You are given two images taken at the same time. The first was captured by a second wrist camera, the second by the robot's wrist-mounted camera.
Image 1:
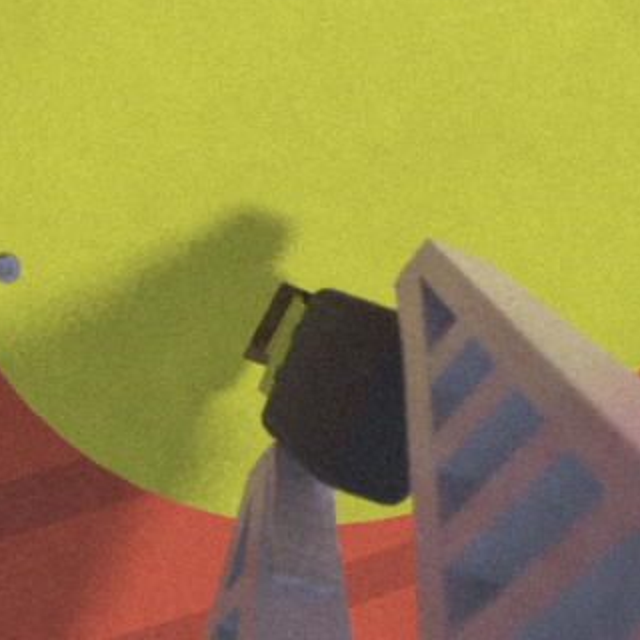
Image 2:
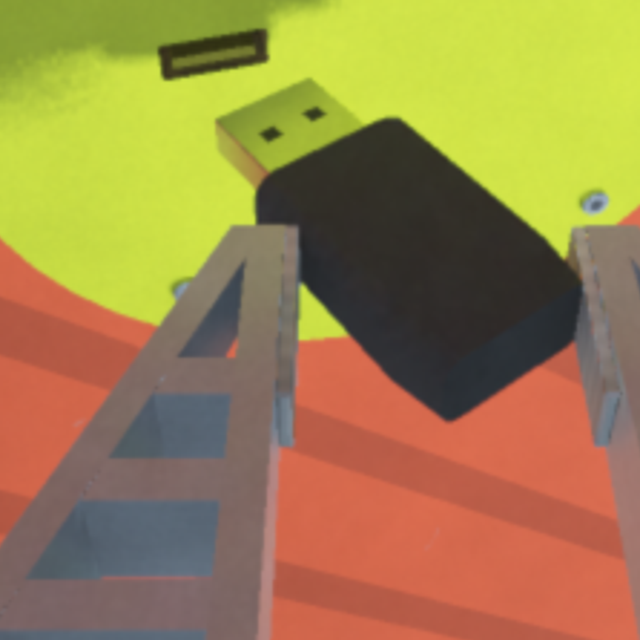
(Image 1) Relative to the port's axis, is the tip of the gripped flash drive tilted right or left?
Left
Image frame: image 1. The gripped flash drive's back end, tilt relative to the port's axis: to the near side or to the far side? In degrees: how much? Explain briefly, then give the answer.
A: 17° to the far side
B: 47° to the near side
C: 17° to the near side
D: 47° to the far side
Tip at [291, 351]
30 mm back along its center line: [368, 398]
If it were straight, that would be at [329, 492]
The difference has a component of 70.5 px to the near side
At about 8.22 px/mm, that's 70.5 / 8.22 = 8.6 mm
Its back end leans asin(8.6 / 30) = 17° that way, so its tip points to the far side
Answer: C
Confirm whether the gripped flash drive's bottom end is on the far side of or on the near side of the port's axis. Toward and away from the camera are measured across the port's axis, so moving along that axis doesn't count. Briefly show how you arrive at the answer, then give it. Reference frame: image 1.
Image 1: tip at [291, 351], port at [278, 326]
Image 2: tip at [263, 112], port at [214, 54]
Let g be the gap along the axis, d the offset away from image 1's camera, and s the offset to the right in image 1
s ≈ 0.8 mm
In image 1 it looks 3.4 mm out along the axis: 0.47 g + 0.88 d = 3.4
In image 2 it looks 3.2 mm across the axis (right is positive): -0.87 d + 0.5 s = 3.2
Solving: g = 13.3 mm, d = -3.2 mm
Answer: Near side
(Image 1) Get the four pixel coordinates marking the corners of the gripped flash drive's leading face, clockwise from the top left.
[293, 300], [326, 313], [289, 402], [256, 389]
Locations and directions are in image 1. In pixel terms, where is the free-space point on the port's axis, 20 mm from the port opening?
[297, 402]
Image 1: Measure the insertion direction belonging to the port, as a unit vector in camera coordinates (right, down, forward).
[-0.14, -0.23, 0.96]
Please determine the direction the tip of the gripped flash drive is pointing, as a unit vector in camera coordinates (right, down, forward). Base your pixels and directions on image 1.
[-0.26, 0.10, 0.96]
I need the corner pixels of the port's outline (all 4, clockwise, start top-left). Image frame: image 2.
[157, 46], [267, 27], [269, 62], [162, 81]
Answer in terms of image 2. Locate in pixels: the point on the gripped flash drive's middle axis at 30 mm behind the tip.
[446, 285]
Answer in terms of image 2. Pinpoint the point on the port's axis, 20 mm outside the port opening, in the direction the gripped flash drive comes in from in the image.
[249, 171]
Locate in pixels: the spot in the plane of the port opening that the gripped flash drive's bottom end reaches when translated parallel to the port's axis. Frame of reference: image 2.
[239, 40]
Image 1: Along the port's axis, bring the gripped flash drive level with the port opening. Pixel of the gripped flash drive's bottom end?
[278, 304]
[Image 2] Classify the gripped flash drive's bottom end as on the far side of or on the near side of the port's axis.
Near side
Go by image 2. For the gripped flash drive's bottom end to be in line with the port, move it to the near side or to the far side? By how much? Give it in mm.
Far side, 0.9 mm
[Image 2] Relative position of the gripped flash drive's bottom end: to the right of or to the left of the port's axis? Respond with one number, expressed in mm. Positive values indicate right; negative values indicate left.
+3.2
